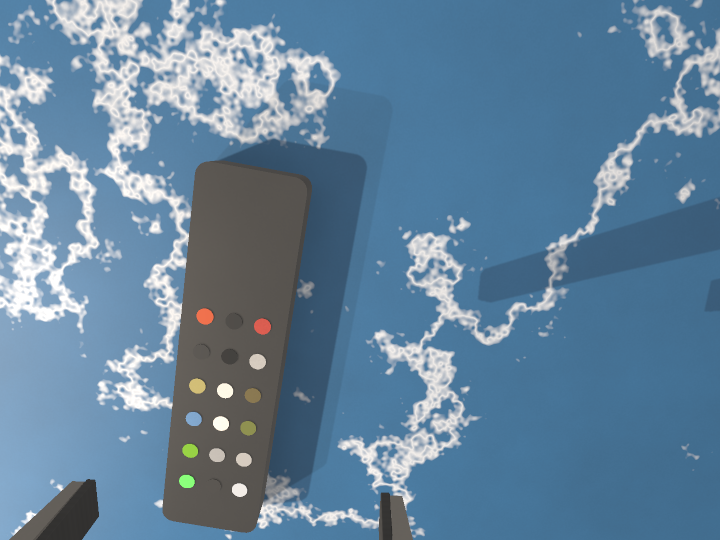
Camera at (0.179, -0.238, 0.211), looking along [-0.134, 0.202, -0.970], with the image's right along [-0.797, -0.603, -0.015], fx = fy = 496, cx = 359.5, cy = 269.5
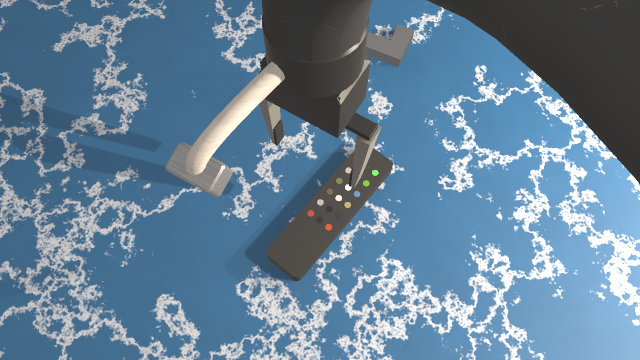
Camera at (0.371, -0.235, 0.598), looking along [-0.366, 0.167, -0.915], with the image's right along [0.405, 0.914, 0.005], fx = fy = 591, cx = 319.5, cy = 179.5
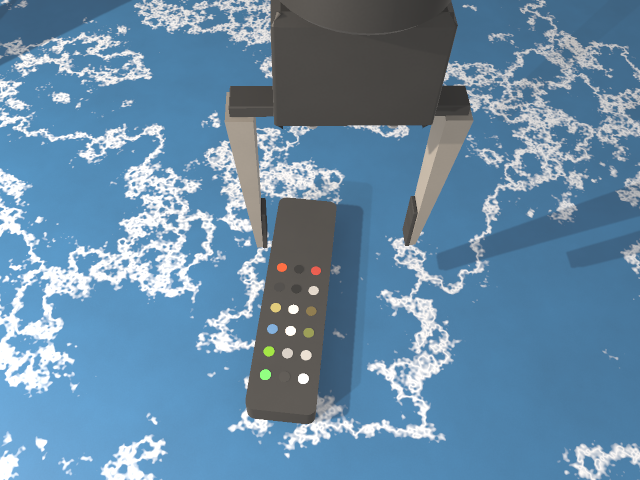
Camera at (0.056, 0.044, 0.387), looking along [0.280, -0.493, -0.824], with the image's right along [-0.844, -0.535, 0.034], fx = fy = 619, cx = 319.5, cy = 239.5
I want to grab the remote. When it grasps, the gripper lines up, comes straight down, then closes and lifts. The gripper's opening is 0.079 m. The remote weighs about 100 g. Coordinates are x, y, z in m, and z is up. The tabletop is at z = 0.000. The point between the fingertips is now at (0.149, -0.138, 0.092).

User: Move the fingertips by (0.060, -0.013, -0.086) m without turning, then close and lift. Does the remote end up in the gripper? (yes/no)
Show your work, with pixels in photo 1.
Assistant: Open fingertips: (95, 264) and (280, 272)
Their height above the table: 0.007 m
Way in: a finger hits the remote at (277, 292).
Answer: no

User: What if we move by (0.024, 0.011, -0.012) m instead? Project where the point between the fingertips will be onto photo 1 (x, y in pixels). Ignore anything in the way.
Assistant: (162, 456)

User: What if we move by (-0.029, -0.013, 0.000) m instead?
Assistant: (347, 526)
